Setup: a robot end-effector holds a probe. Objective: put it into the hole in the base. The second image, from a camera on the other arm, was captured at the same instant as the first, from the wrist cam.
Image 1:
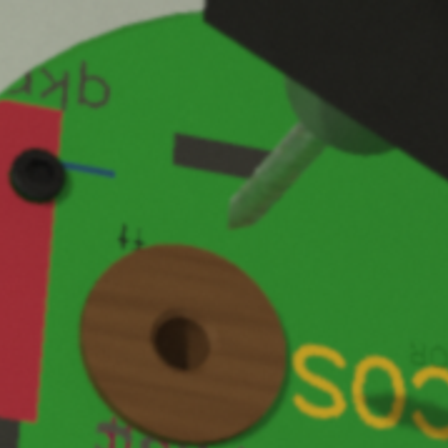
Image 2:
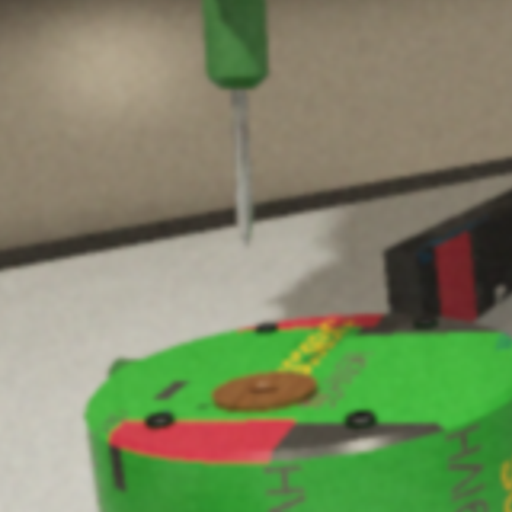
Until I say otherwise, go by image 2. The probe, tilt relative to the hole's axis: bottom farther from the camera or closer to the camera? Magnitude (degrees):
farther, 1°
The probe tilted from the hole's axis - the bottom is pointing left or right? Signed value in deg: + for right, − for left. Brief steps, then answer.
Bottom at (246, 248)
30 mm back along its center line: (236, 51)
If it were straight, that would be at (222, 52)
The difference has a component of 13.8 px right
At about 6.67 px/mm, that's 13.8 / 6.67 = 2.1 mm
Its top leans asin(2.1 / 30) = 4° that way, so its bottom points left
Final answer: -4
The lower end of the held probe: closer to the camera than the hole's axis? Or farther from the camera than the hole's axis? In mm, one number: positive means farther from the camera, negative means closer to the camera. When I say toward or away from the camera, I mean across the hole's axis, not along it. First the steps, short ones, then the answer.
Image 2: bottom at (246, 248), hole at (264, 387)
Image 1: bottom at (229, 227), hole at (184, 340)
Let g be the gap along the axis, d the offset away from image 2's camera, and s the offset to the right in image 2
s ≈ -0.1 mm
In image 2 it looks 21.4 mm out along the axis: 0.96 g + 0.3 d = 21.4
In image 1 it looks -2.5 mm across the axis (right is positive): 0.61 d + 0.79 s = -2.5
Solving: g = 23.5 mm, d = -4.0 mm
Final answer: -4.0
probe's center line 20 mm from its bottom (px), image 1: (321, 123)
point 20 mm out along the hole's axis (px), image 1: (263, 240)
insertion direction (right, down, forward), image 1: [-0.21, 0.48, 0.85]
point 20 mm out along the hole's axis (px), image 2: (249, 266)
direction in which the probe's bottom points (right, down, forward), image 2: [0.05, 0.99, 0.16]
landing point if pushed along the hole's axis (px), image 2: (264, 395)
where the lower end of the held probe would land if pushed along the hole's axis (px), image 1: (139, 347)
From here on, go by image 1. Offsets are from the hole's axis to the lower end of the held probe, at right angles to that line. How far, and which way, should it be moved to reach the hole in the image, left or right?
3.9 mm right
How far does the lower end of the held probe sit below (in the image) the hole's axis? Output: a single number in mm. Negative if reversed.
0.9
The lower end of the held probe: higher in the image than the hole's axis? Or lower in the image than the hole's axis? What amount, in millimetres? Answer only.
lower, 0.9 mm
